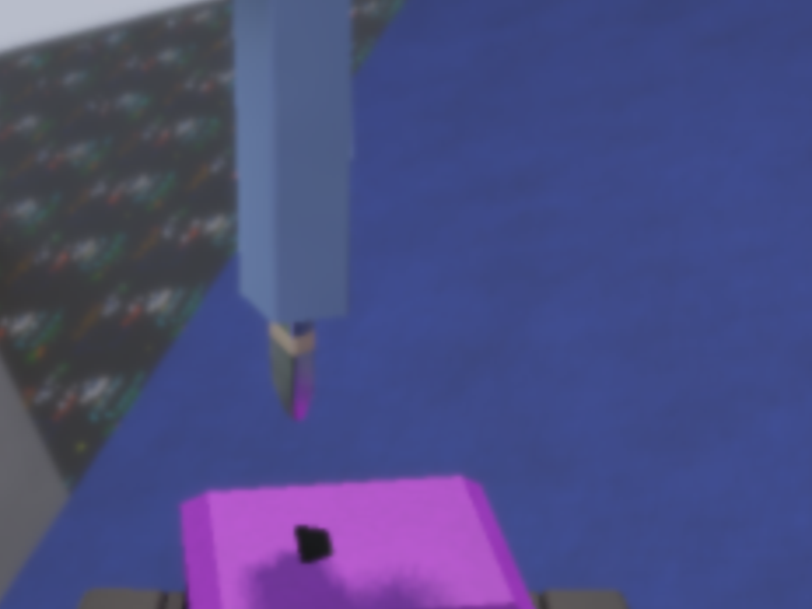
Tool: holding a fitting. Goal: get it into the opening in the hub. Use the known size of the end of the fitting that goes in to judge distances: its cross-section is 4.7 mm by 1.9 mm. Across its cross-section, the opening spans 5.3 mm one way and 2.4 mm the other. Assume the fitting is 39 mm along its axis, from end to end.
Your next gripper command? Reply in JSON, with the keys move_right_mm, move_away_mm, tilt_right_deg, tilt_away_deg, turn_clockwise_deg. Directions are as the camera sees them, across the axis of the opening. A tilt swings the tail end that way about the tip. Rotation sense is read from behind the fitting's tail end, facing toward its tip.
{"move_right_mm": 1.2, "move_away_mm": -2.7, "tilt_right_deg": 0, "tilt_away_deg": -4, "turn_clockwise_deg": 14}
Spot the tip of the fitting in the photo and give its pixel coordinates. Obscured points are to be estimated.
(294,414)
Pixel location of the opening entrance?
(314,543)
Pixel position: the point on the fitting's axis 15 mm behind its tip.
(292,195)
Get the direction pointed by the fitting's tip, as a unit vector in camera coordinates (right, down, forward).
[-0.01, 0.90, 0.44]
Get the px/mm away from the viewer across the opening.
7.5
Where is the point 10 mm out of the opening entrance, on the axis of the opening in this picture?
(313,412)
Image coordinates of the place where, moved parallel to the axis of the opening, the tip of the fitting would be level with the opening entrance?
(296,523)
